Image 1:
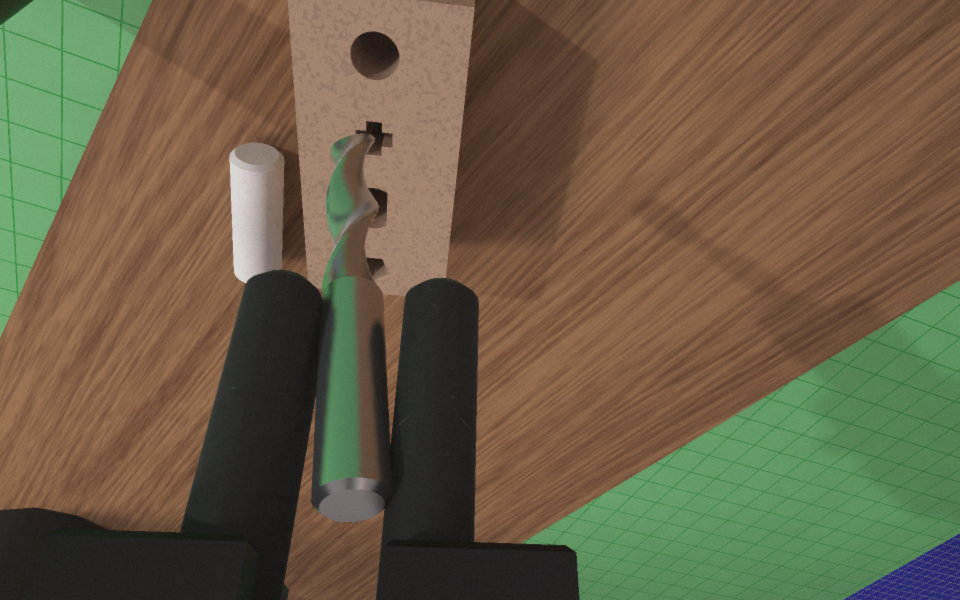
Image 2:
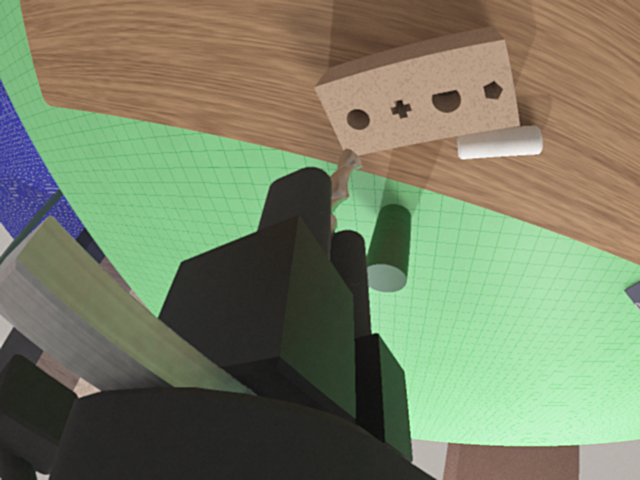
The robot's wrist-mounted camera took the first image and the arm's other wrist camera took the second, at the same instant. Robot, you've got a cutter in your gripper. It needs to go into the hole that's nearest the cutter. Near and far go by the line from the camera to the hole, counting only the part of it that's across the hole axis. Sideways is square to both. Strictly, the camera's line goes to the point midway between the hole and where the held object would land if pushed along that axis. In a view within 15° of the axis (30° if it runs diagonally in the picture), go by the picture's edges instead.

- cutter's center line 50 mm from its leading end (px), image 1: x=352, y=314
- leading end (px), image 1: x=352, y=144
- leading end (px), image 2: x=353, y=157
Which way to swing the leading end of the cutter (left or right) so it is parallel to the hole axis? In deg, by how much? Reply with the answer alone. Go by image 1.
right, 8°
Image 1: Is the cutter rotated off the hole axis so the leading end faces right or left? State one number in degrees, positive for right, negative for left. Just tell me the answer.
-8
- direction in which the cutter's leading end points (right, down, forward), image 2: [0.27, -0.60, 0.75]
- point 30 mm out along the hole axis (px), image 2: x=346, y=150
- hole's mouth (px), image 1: x=375, y=56
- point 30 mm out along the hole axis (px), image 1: x=358, y=111
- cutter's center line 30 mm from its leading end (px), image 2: x=335, y=193
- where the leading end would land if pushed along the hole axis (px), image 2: x=366, y=118
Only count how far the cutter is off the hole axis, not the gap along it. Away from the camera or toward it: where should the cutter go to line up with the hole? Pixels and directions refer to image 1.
Toward it
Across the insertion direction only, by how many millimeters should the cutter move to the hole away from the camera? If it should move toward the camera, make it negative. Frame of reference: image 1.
-4 mm
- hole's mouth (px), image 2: x=358, y=119
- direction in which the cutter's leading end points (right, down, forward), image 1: [-0.13, -0.70, 0.70]
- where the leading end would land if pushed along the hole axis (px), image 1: x=373, y=73
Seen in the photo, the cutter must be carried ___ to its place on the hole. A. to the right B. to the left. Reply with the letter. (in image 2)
B
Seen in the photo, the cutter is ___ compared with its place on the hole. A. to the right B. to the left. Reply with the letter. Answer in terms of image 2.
A
